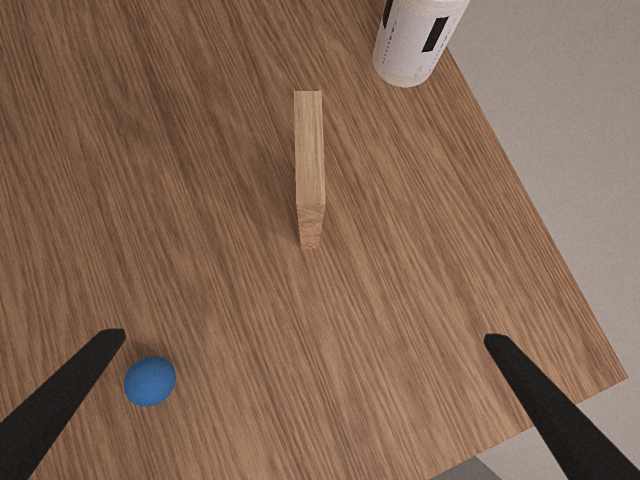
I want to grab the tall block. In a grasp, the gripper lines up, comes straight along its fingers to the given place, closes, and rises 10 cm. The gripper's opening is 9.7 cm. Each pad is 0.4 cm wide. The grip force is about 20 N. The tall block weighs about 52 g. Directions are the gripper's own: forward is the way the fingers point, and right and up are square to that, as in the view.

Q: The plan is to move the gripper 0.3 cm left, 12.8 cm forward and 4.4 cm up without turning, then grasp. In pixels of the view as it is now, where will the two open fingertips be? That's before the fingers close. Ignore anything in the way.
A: (218, 115) and (394, 121)

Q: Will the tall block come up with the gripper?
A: Yes

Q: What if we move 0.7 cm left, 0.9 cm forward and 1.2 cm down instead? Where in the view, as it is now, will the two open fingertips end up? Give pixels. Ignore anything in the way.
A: (123, 344) and (438, 348)

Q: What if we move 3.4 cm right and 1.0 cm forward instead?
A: (259, 312) and (580, 317)

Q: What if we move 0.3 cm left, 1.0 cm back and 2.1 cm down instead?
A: (109, 420) and (470, 422)
